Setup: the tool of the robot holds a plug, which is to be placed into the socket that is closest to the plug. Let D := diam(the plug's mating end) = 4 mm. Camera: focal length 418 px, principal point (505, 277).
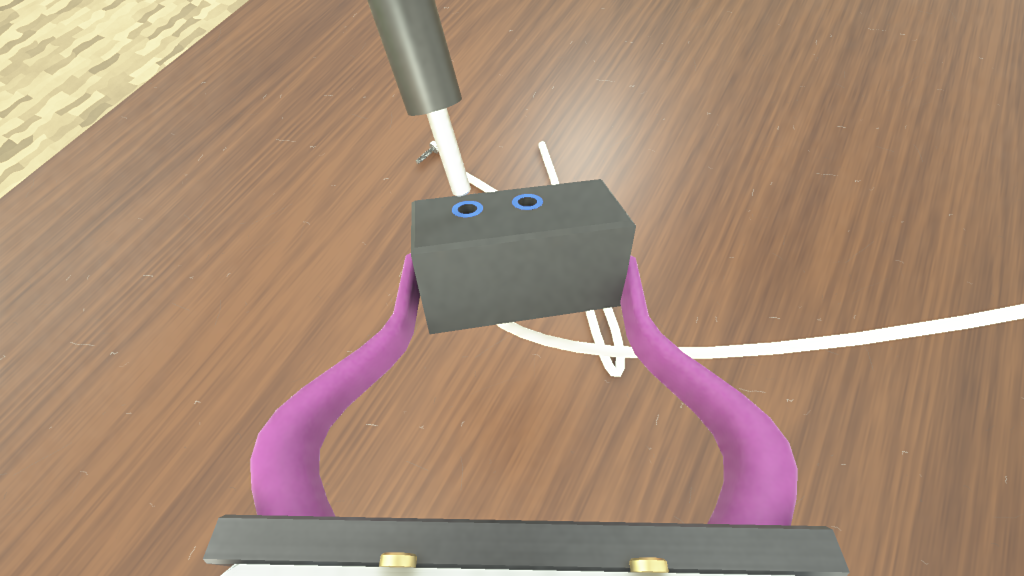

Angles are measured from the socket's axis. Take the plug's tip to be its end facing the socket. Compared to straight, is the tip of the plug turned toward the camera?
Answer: Yes
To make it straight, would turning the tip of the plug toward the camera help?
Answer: No
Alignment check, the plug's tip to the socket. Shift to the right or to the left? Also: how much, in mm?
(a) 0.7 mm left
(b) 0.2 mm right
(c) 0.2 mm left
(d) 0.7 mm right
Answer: d
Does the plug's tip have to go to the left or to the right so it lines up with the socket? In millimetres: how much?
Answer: right, 0.7 mm
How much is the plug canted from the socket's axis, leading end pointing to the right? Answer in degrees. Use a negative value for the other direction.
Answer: 10.3
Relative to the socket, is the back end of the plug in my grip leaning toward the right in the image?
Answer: No
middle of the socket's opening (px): (467, 208)
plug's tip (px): (462, 193)
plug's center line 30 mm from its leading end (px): (412, 34)
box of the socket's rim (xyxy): [457, 203, 477, 214]
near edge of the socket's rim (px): (468, 214)
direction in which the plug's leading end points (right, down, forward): [0.23, 0.80, 0.55]
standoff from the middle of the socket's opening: 4.5 mm
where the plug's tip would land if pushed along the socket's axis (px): (464, 211)
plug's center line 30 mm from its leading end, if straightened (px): (443, 31)
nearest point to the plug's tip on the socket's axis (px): (465, 190)
